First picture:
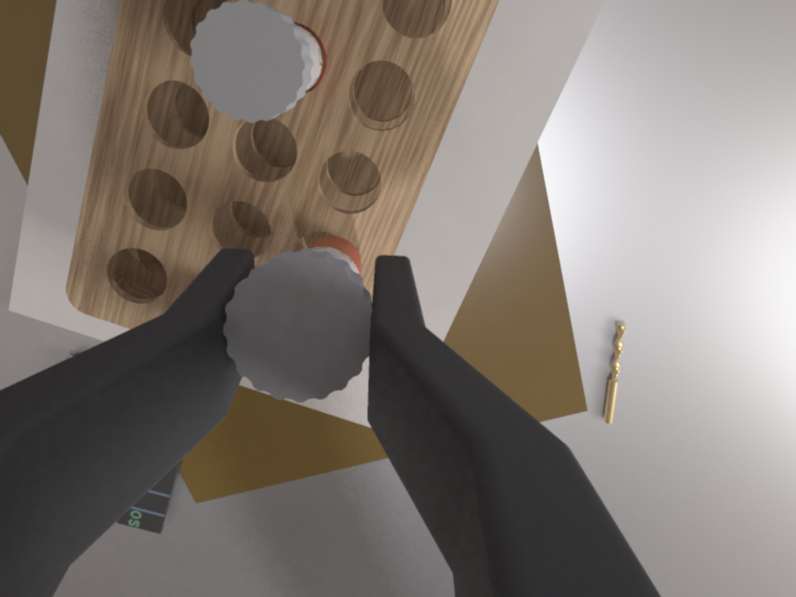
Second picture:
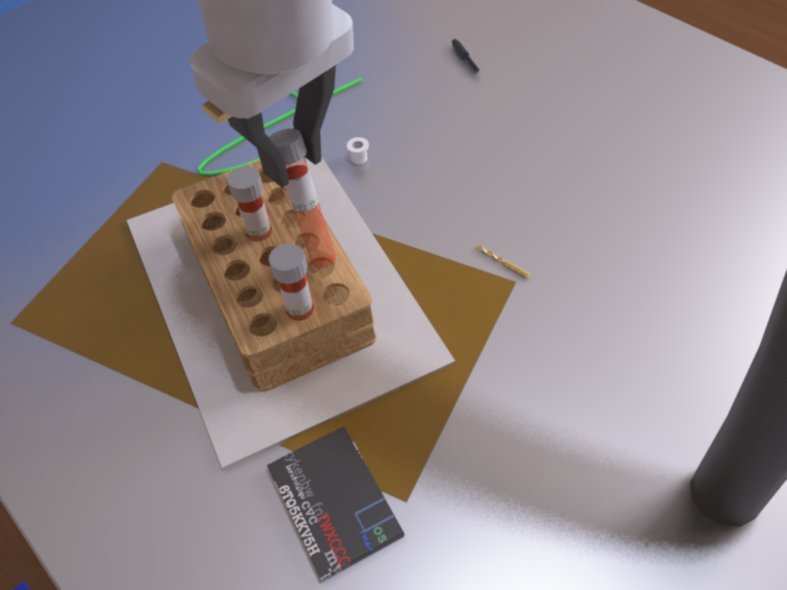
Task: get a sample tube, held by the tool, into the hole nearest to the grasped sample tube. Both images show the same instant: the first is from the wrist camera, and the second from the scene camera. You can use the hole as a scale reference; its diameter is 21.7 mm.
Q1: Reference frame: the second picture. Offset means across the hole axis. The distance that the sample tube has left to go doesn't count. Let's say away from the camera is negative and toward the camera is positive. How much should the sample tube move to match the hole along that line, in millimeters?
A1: +3 mm
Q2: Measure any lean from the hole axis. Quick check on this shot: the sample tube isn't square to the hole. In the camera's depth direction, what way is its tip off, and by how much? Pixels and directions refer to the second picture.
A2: Toward the camera, 13°
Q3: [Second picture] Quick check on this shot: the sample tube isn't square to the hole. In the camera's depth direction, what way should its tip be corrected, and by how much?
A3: Away from the camera, 13°
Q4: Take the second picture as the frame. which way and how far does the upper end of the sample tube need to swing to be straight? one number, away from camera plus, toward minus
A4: -13°
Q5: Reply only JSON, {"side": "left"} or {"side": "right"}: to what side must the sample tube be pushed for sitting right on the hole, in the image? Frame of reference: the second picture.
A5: {"side": "left"}
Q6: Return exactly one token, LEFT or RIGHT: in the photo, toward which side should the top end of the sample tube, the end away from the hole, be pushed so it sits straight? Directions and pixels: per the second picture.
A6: RIGHT
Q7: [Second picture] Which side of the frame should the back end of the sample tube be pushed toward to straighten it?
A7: Right
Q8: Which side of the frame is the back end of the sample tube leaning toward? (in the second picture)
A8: Left
